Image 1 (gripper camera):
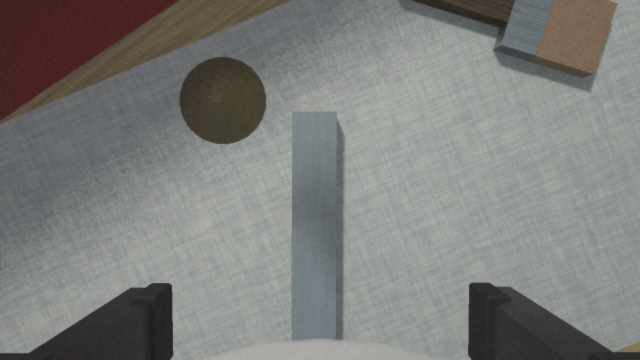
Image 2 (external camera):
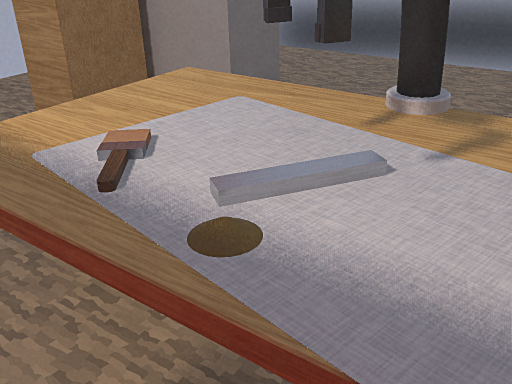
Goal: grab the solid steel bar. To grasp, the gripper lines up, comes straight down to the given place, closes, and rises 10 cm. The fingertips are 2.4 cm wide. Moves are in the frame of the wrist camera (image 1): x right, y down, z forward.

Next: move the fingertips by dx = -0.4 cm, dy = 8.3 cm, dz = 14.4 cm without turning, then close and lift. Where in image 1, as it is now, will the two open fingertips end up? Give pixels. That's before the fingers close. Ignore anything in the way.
(243, 359) and (385, 359)

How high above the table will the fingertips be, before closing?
1.2 cm

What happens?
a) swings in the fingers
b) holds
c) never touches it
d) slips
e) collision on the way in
a
